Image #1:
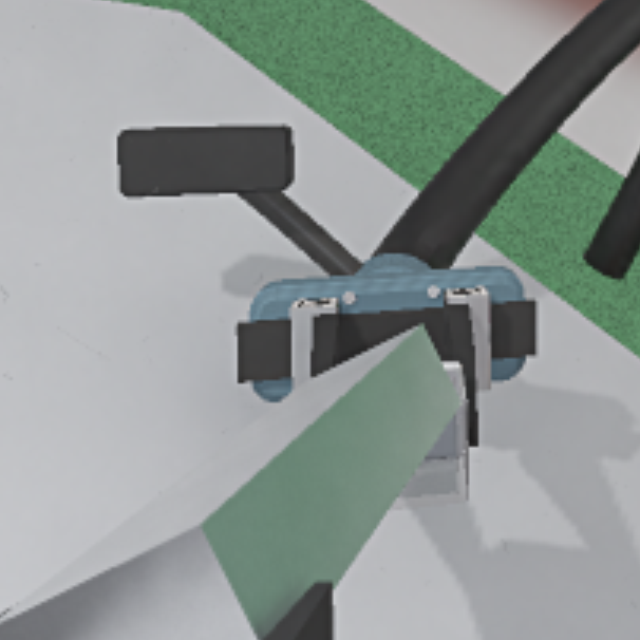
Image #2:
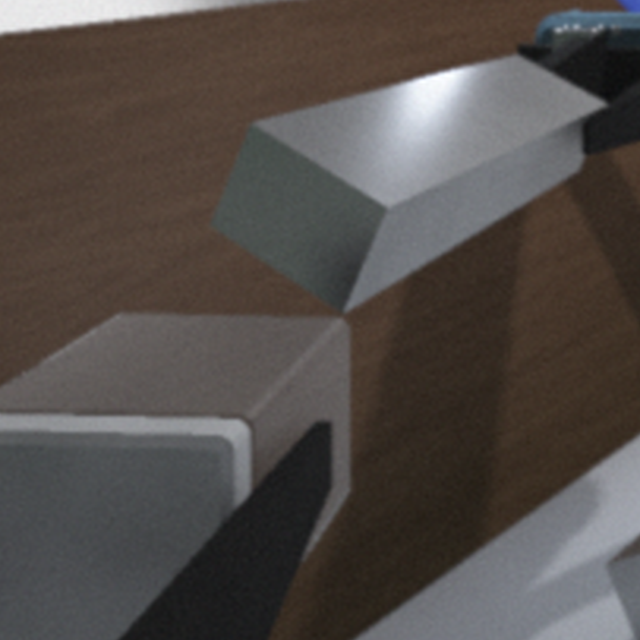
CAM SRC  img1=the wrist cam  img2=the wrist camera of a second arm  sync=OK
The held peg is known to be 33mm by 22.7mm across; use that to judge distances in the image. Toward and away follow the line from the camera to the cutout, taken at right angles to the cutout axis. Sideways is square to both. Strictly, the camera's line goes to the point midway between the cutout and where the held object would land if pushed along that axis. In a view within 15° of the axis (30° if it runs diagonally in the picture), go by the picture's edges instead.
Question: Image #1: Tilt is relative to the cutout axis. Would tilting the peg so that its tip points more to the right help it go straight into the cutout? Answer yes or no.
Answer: no
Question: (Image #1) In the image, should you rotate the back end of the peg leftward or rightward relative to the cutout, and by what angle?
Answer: Rightward, 14°
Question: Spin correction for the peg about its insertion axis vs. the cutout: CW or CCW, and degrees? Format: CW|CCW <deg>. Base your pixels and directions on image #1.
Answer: CW 25
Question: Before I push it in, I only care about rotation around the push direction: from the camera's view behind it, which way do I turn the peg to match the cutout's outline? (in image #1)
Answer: Clockwise
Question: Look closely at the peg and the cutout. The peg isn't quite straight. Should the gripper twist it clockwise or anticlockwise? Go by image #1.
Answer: clockwise
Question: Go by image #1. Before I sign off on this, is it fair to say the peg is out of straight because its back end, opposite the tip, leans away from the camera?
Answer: Yes
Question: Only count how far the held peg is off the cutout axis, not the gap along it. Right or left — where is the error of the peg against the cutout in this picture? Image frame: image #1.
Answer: Left
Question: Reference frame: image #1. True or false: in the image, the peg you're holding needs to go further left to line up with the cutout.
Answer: False
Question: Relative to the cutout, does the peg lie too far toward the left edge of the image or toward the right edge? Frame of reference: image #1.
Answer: It lies too far toward the left edge.
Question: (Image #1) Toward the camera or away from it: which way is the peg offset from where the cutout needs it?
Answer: Toward
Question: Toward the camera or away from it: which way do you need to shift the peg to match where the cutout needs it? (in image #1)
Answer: Away
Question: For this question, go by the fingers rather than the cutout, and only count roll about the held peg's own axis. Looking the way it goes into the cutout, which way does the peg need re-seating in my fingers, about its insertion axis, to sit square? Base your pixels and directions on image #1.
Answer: Clockwise
